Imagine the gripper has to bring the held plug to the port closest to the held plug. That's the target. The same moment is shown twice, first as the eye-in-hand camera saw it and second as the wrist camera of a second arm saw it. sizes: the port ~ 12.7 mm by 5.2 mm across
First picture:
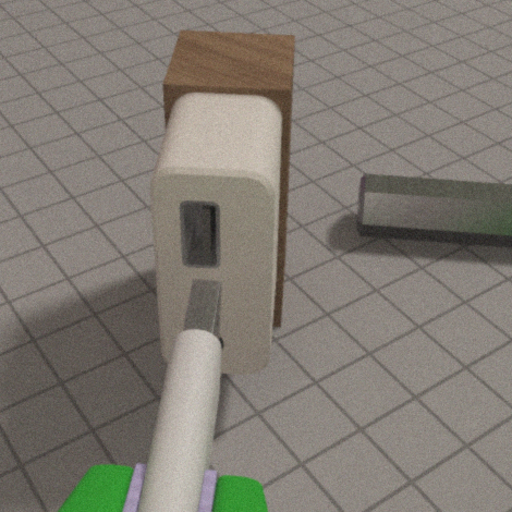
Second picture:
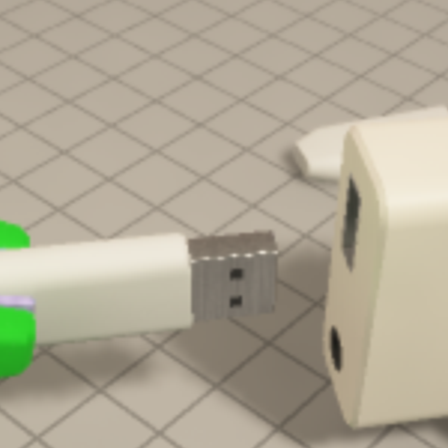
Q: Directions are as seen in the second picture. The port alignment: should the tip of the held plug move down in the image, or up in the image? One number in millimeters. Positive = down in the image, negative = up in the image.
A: -5.6

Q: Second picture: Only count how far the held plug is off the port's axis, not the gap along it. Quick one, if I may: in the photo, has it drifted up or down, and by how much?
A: Down, 5.6 mm

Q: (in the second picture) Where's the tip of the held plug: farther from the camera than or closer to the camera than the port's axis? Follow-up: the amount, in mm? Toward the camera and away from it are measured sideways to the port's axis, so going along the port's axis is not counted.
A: 2.0 mm farther

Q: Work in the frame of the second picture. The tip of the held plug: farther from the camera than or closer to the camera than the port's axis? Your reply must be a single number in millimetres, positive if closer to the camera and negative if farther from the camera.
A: -2.0

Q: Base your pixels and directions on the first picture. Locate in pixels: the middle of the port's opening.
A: (200, 235)

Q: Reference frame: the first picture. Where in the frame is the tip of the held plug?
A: (206, 307)

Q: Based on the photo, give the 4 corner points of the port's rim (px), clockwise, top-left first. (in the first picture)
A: (183, 203), (215, 205), (216, 265), (186, 263)

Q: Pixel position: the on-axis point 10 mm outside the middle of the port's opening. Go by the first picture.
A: (192, 275)

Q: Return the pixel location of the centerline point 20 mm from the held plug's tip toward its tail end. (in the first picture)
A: (189, 408)

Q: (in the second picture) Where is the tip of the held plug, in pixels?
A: (273, 272)

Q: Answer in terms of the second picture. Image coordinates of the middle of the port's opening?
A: (351, 223)

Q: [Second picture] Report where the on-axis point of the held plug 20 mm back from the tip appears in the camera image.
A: (129, 288)

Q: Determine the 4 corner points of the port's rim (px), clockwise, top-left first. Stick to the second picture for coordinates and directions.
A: (350, 175), (360, 198), (351, 270), (342, 246)

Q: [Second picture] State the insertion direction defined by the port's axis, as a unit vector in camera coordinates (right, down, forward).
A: [0.98, -0.12, 0.18]

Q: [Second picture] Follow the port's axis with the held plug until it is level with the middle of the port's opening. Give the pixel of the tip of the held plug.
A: (351, 264)

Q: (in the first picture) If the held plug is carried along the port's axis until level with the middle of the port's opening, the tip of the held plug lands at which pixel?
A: (214, 261)
